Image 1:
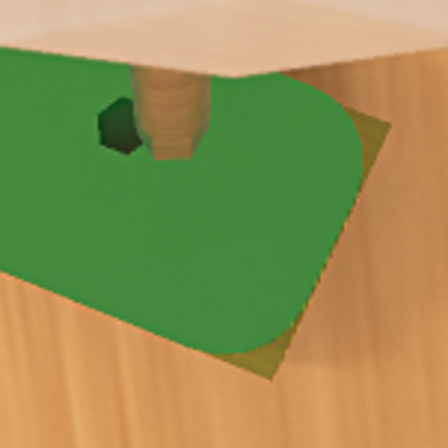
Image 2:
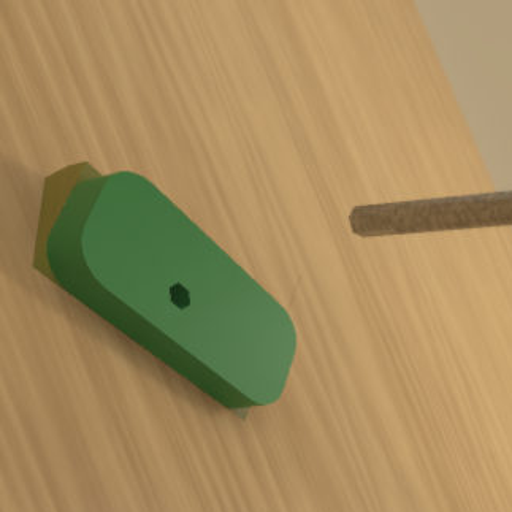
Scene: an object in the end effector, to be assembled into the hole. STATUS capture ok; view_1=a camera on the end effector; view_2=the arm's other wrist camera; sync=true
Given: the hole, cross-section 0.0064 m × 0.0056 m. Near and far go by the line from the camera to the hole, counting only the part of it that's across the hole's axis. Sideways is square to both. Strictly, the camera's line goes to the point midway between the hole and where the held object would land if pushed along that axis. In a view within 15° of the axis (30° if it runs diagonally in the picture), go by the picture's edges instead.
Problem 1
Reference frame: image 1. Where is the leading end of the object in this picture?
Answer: (172,129)
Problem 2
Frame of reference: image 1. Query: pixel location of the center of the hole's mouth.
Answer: (124,125)
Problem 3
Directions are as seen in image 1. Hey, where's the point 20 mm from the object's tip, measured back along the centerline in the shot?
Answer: (170,79)
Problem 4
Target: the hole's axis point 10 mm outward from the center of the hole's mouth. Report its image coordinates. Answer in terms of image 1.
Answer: (117,117)
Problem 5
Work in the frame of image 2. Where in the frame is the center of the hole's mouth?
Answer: (180,296)
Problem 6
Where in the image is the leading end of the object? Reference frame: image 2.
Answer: (357,222)
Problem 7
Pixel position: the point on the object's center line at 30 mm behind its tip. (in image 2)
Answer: (487,210)
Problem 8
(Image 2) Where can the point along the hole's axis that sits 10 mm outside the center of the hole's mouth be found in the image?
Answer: (214,290)
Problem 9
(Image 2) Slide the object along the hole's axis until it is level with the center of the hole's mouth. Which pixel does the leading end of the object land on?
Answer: (148,262)
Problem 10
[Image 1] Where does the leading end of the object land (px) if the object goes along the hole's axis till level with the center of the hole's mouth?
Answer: (204,173)
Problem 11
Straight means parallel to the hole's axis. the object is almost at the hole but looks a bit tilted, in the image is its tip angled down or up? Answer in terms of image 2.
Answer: its tip is angled up.
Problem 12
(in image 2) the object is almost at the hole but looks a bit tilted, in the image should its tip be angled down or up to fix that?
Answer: its tip should be angled down.
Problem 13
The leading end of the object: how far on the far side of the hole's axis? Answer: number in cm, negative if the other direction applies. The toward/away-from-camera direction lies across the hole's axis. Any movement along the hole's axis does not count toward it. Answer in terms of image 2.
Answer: -0.54
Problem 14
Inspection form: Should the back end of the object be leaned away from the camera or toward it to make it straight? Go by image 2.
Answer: The back end should be leaned 5.2° away from the camera.
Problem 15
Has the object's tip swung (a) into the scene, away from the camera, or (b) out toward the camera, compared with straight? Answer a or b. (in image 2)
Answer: a
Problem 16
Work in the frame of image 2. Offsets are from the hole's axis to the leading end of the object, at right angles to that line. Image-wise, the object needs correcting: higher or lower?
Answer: Lower
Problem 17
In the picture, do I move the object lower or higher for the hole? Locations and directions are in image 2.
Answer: Move it lower in the picture.
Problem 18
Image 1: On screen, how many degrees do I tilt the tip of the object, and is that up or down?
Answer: 6.4°, up
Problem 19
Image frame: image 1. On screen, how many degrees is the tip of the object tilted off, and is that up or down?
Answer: 6.4°, down
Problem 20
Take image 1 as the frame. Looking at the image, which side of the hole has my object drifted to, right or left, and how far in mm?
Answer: Right, 8.4 mm
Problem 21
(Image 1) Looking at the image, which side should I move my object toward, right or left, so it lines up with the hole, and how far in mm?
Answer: Left, 8.4 mm
